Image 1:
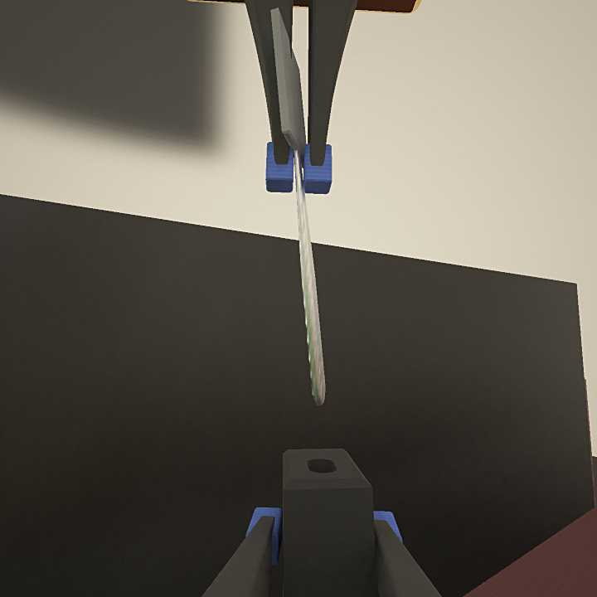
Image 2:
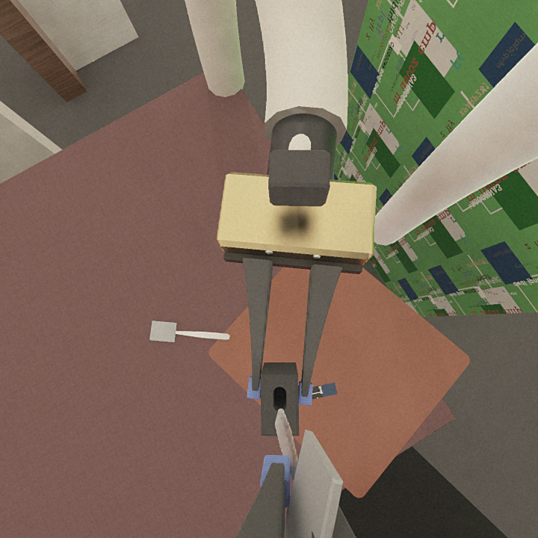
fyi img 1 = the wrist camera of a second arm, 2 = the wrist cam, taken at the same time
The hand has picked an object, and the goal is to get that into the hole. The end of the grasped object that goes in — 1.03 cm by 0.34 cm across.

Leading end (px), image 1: [320, 403]
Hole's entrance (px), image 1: [321, 465]
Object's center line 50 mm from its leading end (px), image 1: [306, 255]
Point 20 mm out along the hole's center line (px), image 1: [320, 399]
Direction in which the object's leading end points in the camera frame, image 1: [0.09, 0.99, -0.04]
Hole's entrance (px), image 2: [279, 399]
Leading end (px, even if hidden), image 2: [278, 416]
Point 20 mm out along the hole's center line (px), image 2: [279, 409]
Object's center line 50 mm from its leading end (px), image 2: [287, 443]
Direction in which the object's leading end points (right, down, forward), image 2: [-0.04, 0.21, 0.98]
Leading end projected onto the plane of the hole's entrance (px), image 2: [279, 405]
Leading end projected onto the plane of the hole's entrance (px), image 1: [321, 461]
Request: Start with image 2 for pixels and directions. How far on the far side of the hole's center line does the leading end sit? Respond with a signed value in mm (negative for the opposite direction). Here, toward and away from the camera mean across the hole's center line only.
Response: 4.1
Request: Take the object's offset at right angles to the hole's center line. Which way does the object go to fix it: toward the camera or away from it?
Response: Toward the camera, 4.1 mm.
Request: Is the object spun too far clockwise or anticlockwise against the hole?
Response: clockwise
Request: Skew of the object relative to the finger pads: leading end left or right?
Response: Left
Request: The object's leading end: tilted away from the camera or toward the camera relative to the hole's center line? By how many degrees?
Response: Away, 7°
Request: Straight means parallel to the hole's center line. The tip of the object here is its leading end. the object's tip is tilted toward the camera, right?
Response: no
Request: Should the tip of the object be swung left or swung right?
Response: It should be swung right.
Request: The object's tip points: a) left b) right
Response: a
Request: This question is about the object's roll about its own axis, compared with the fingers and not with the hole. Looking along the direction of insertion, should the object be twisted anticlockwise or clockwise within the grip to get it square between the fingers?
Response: anticlockwise
